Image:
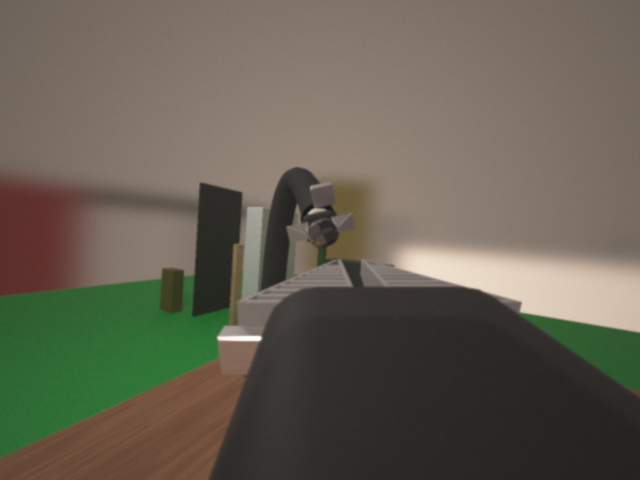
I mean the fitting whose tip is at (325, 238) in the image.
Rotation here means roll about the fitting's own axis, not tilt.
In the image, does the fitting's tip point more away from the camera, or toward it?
Toward
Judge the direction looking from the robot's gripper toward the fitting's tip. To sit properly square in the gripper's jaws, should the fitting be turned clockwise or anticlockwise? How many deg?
14° anticlockwise
